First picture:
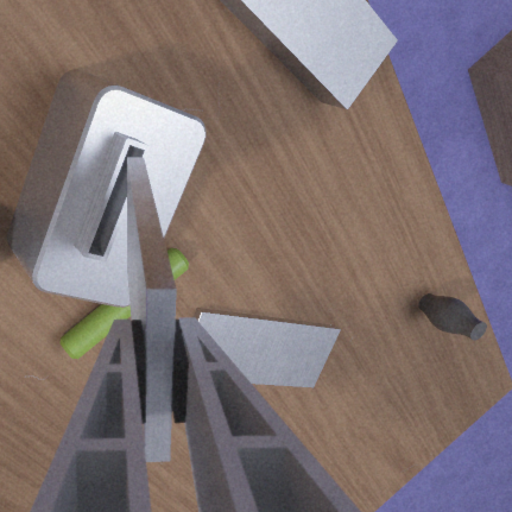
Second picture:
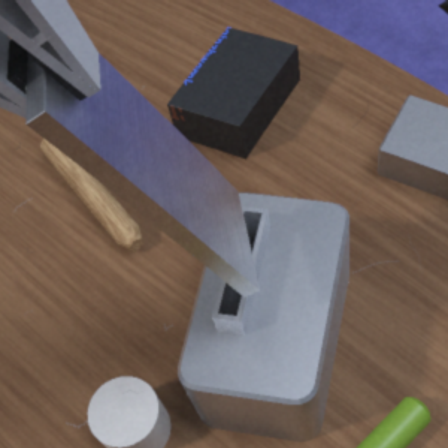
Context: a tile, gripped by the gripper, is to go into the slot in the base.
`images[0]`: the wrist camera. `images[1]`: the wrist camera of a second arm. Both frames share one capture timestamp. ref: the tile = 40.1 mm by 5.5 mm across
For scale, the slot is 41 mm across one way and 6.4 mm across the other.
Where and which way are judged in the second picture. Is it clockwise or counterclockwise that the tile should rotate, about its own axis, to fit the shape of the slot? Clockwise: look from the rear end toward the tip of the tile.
clockwise
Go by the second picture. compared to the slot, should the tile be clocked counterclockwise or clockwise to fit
clockwise
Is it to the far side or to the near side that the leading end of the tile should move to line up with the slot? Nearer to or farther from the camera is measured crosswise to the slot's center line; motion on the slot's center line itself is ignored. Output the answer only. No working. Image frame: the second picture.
far side
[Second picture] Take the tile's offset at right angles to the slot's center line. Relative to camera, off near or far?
Near
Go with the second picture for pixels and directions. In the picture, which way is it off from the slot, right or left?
right
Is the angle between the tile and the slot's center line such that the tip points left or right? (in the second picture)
right
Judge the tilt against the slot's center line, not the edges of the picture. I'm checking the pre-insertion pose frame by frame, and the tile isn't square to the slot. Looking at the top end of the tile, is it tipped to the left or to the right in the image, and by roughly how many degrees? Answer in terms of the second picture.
To the left, about 21°
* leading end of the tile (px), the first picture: (135, 215)
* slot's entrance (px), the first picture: (116, 202)
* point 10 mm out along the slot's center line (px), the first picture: (127, 211)
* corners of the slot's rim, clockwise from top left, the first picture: (129, 144), (145, 149), (103, 256), (88, 253)
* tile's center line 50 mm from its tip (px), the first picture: (143, 276)
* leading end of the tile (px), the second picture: (241, 242)
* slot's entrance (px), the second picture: (240, 261)
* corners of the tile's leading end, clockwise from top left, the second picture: (224, 198), (238, 191), (260, 290), (244, 297)
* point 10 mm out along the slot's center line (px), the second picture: (236, 245)
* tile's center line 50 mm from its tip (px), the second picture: (154, 163)
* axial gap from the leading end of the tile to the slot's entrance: 1.27 cm
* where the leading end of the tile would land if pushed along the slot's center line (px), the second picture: (246, 262)
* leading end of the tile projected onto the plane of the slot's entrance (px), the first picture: (120, 204)
